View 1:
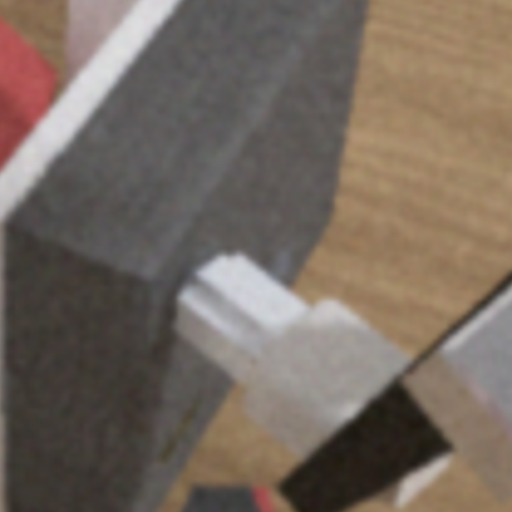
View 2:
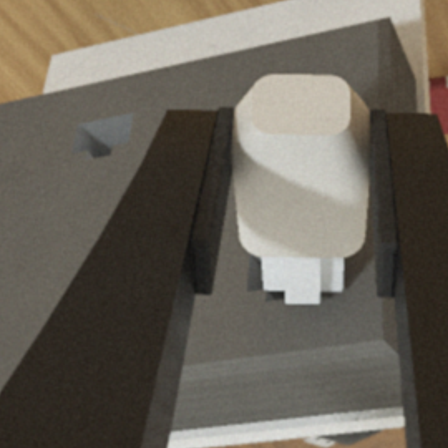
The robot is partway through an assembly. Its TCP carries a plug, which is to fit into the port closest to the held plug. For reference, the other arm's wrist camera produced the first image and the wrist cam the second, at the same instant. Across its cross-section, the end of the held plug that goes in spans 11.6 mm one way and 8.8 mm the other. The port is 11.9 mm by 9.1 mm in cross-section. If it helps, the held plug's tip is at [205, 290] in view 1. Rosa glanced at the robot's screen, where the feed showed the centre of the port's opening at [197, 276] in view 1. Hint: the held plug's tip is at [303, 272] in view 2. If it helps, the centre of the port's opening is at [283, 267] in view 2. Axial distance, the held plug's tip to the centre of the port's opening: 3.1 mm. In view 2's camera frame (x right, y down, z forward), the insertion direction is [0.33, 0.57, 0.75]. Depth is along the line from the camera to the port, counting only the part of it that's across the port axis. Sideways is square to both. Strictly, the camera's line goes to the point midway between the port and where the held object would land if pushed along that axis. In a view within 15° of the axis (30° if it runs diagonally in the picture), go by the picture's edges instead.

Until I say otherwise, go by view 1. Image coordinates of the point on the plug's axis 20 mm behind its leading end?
[314, 376]
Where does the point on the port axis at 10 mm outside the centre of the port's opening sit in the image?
[263, 302]
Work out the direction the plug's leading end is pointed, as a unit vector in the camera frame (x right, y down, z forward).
[-0.68, -0.55, 0.49]
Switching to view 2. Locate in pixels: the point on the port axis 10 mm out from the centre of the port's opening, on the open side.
[259, 235]
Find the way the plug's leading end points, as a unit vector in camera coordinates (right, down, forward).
[0.00, 0.60, 0.80]
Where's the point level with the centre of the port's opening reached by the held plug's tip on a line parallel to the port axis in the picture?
[310, 281]
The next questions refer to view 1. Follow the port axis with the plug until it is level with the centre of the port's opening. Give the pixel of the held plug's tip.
[184, 282]
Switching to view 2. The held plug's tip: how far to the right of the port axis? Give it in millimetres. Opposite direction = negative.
2.1
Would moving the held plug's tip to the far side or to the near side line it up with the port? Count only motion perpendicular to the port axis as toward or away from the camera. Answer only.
Far side
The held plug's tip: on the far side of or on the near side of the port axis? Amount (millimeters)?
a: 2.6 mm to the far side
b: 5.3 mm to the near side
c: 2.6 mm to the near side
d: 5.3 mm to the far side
b
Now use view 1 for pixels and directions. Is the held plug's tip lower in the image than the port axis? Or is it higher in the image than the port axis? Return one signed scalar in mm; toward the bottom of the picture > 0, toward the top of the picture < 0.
1.3
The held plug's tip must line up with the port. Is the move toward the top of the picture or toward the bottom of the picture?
Up
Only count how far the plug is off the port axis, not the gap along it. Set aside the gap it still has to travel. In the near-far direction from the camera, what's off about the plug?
It's too near the camera.
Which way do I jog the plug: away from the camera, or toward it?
away
